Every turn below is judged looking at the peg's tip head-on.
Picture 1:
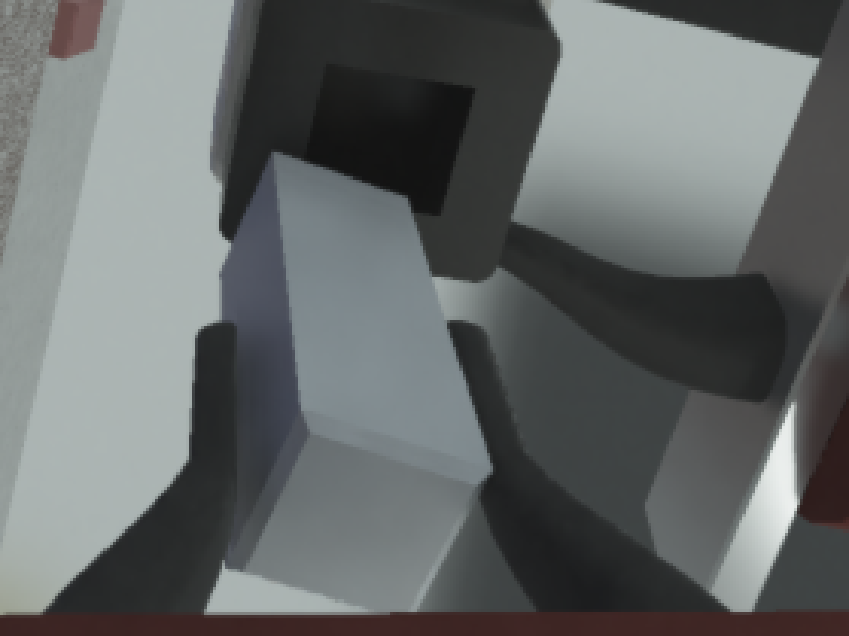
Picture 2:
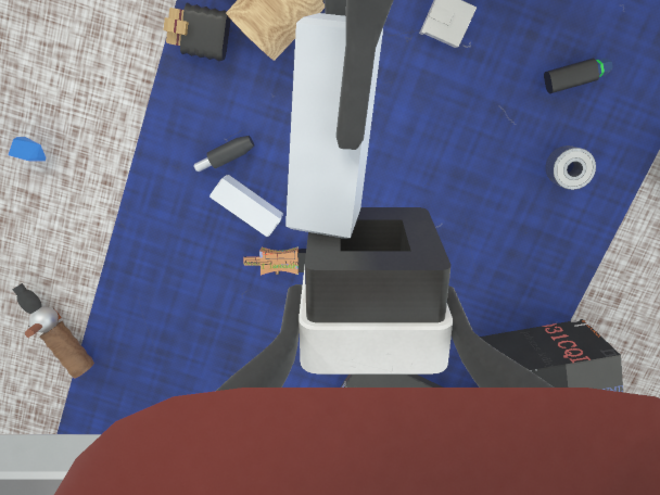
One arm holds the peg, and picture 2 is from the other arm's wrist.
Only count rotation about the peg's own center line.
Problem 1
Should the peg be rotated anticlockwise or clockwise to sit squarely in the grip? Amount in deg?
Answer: Clockwise, 21°
